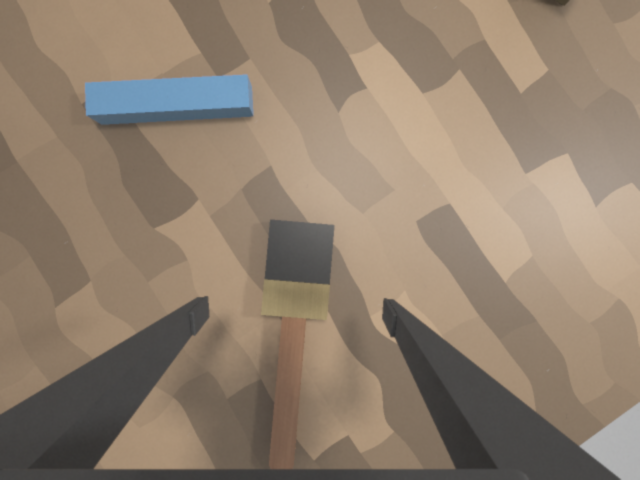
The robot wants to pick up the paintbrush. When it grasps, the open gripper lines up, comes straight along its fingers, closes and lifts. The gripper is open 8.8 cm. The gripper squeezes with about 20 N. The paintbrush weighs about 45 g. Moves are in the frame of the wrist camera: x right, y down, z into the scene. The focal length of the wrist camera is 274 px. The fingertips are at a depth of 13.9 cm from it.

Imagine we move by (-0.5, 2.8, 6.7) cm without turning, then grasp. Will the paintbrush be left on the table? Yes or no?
No
